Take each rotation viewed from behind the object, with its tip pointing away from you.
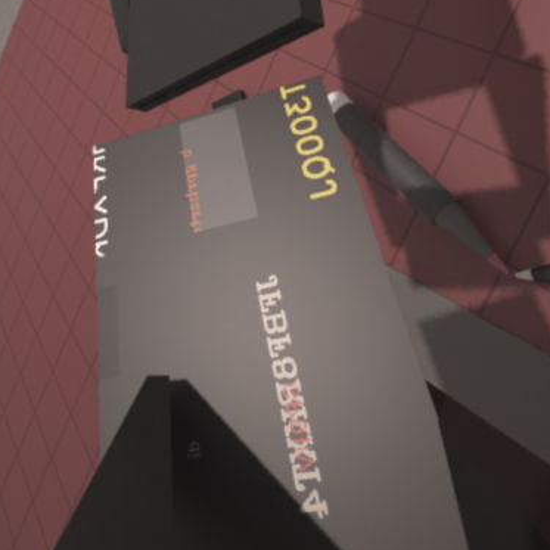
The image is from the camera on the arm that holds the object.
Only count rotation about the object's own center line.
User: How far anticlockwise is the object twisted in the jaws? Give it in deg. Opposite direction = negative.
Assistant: 24.8
